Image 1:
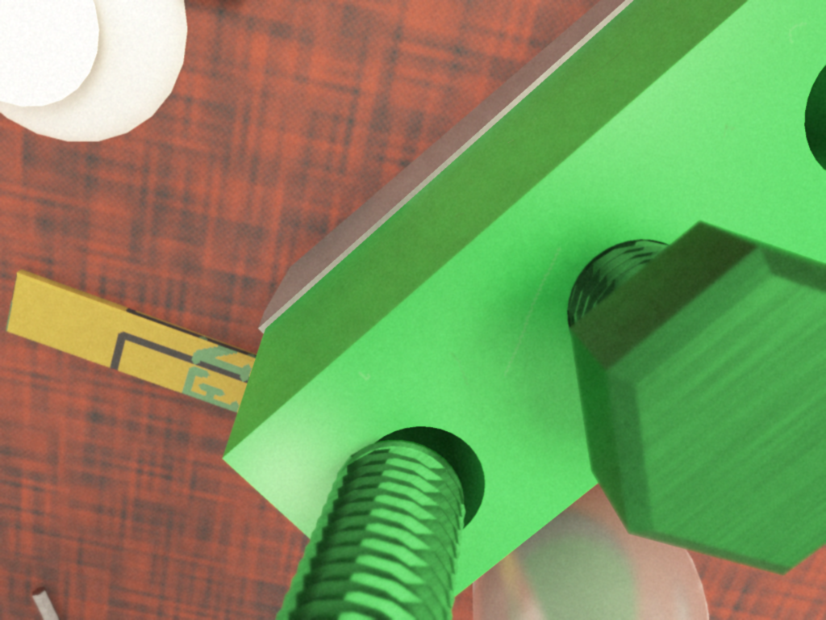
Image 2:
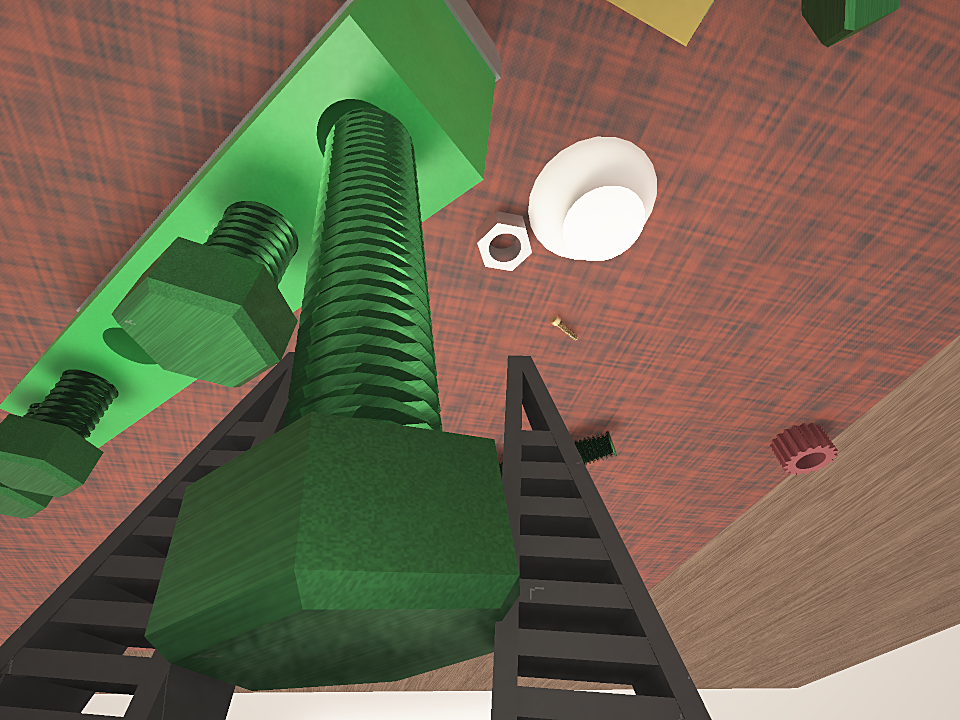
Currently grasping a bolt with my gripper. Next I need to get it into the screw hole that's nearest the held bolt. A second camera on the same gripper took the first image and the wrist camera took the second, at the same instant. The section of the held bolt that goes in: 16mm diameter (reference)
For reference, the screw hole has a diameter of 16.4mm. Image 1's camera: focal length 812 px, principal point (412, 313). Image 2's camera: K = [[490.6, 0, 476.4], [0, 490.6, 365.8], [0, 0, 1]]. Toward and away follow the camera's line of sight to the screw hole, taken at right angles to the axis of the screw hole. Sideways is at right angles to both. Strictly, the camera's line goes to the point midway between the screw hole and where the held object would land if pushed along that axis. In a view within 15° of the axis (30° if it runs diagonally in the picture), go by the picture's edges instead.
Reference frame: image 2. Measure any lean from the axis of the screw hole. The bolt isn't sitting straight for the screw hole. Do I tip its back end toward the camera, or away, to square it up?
Away

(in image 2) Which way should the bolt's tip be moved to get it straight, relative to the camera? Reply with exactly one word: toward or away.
toward

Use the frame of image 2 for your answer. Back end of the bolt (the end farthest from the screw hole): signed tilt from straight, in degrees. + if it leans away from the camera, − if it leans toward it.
-7.4°

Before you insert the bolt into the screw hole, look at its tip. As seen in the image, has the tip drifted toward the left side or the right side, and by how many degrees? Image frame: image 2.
The left side, 9.2 degrees

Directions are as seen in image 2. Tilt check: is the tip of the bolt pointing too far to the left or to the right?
left

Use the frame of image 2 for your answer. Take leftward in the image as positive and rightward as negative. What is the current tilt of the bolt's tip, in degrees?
9.2°

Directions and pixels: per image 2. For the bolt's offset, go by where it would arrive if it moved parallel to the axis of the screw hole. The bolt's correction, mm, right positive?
-2.0 mm
